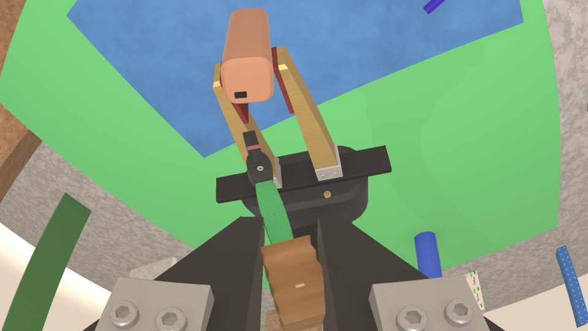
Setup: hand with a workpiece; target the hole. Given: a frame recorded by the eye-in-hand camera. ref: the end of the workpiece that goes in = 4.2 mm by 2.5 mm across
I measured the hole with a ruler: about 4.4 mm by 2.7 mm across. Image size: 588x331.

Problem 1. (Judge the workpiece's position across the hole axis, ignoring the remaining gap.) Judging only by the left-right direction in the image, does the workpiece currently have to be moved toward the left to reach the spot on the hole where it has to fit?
Yes
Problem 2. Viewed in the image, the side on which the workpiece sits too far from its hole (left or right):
Right
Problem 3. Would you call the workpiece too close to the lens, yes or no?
No
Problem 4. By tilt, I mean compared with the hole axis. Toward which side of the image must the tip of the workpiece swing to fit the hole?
Right
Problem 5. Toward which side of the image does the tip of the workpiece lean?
Left
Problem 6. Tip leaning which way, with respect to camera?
Away from the camera.
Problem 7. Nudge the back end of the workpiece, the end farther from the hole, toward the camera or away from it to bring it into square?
Away from it
